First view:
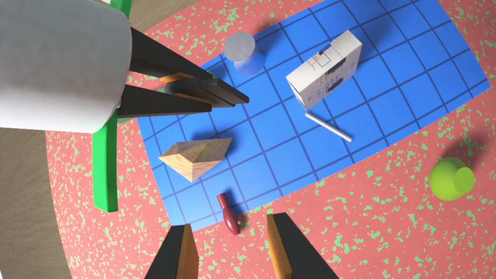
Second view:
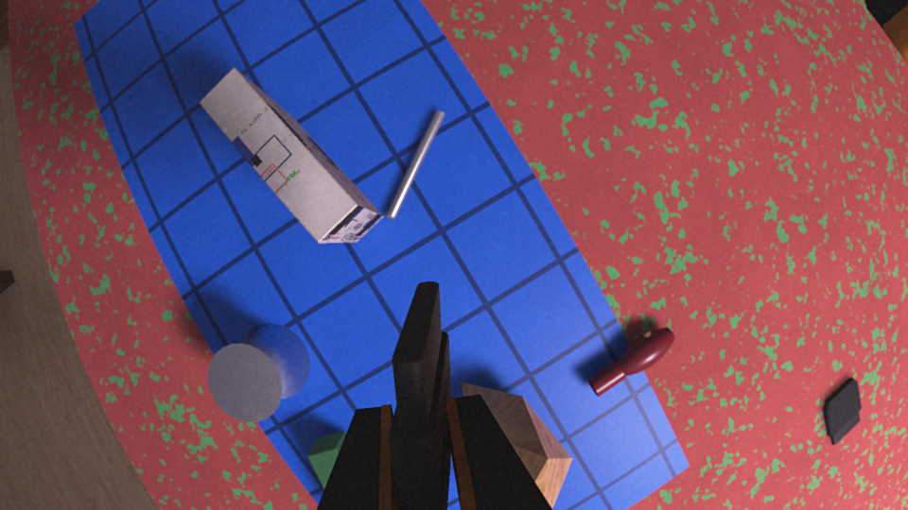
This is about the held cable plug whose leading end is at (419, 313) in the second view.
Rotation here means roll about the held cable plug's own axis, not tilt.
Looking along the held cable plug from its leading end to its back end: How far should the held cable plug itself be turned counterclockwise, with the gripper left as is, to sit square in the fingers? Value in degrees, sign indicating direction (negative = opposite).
8.5
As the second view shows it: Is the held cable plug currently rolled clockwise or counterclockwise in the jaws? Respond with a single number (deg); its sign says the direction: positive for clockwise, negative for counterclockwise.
8.5
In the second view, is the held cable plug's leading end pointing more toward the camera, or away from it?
Toward
